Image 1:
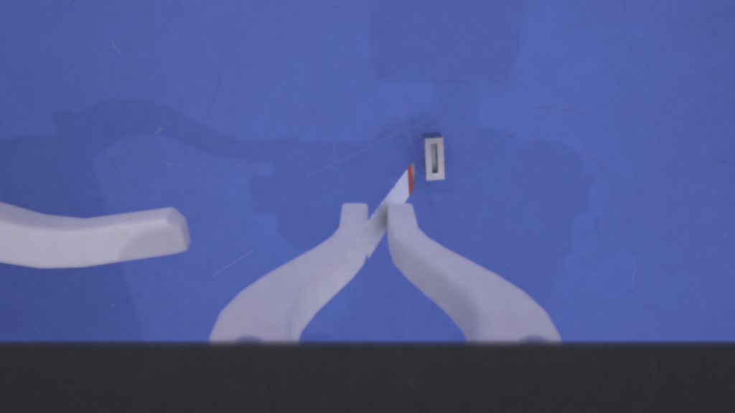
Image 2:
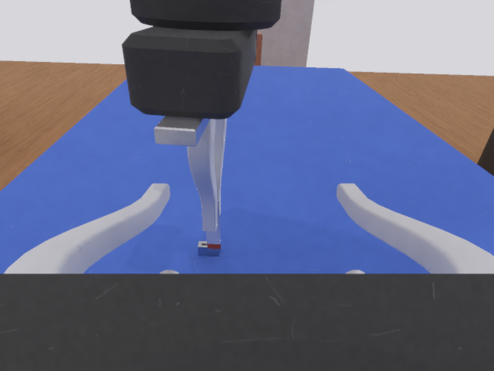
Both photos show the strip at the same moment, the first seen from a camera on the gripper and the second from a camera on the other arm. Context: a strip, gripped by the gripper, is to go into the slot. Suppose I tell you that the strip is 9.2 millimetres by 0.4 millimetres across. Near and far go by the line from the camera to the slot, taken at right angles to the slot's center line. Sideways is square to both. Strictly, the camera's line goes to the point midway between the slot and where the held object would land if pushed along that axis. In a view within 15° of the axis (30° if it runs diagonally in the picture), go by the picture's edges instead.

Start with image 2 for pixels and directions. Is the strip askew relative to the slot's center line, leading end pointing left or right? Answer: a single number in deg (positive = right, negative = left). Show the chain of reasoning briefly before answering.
Leading end at [214, 251]
20 mm back along its center line: [213, 235]
If it were straight, that would be at [214, 229]
The difference has a component of 0.9 px left
At about 1.51 px/mm, that's 0.9 / 1.51 = 0.6 mm
Its back end leans asin(0.6 / 20) = 2° that way, so its leading end points right
So: 2
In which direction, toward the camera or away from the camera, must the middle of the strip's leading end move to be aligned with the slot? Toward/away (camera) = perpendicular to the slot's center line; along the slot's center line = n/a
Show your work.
Image 2: leading end at [214, 251], slot at [208, 244]
Image 1: leading end at [414, 173], slot at [434, 159]
Let g be the gap along the axis, d the offset away from image 2's camera, and s the offset to the right in image 2
s ≈ 3.8 mm
In image 2 it looks -5.1 mm out along the axis: 0.75 g + 0.66 d - 0.01 s = -5.1
In image 1 it looks -8.7 mm across the axis (right is positive): 0.96 d - 0.28 s = -8.7
Solving: g = 0.3 mm, d = -8.0 mm
So: away
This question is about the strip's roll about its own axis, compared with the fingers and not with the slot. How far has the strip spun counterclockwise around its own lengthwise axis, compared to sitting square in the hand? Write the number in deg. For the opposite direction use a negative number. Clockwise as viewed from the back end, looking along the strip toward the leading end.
5
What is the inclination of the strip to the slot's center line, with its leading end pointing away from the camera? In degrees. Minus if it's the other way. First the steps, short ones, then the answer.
Leading end at [214, 251]
20 mm back along its center line: [213, 235]
If it were straight, that would be at [214, 229]
The difference has a component of 5.7 px toward the camera
At about 0.97 px/mm, that's 5.7 / 0.97 = 5.9 mm
Its back end leans asin(5.9 / 20) = 17° that way, so its leading end points away from the camera
So: 17
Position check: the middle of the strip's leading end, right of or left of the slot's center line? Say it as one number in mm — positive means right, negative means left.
3.8
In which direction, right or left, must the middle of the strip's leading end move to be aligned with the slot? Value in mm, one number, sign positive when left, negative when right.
3.8
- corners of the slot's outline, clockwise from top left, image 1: [431, 144], [436, 144], [437, 173], [432, 173]
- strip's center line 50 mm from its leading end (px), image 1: [374, 231]
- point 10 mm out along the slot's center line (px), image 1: [438, 167]
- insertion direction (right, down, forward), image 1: [0.00, -0.35, 0.94]
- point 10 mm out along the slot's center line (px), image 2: [208, 233]
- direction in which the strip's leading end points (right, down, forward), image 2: [-0.04, 0.66, 0.75]
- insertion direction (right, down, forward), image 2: [-0.04, 0.85, 0.52]
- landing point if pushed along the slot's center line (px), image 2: [214, 251]
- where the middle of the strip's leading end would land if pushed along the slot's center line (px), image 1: [414, 173]
